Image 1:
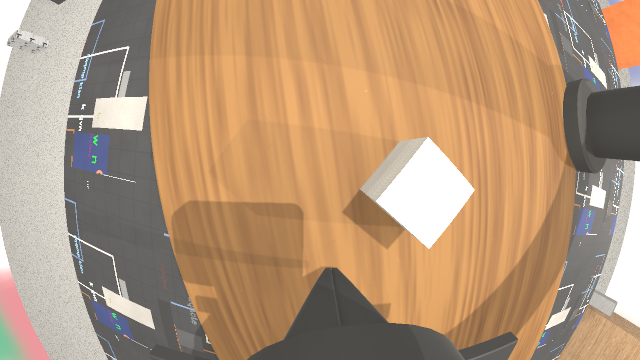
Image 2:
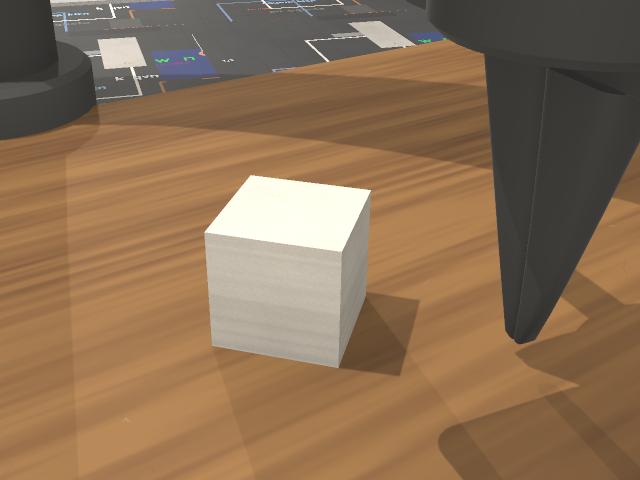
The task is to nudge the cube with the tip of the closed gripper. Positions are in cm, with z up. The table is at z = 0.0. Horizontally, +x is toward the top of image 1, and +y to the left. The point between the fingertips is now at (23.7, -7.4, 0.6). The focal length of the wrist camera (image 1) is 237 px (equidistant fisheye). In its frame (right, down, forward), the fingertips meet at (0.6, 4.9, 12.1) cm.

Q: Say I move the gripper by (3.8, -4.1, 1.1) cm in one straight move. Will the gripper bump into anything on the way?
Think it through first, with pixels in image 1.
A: Path of the gripper's tip: (331, 270) to (418, 205)
Height above the table: 0.6 cm to 1.7 cm
After 3.7 cm, a finger hits the cube at (419, 239).
Answer: Yes.
